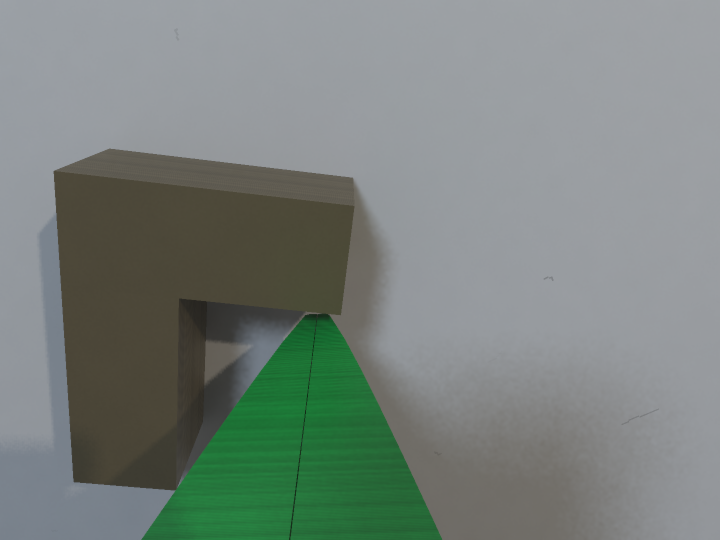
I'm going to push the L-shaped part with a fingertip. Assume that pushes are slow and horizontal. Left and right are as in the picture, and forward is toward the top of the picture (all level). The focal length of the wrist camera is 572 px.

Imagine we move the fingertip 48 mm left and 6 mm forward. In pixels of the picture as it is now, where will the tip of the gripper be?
[141, 300]

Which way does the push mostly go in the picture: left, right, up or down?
left

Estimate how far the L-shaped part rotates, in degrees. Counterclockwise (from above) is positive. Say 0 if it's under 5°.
0

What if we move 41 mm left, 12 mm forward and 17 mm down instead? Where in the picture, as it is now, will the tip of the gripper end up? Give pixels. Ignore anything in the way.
[183, 261]
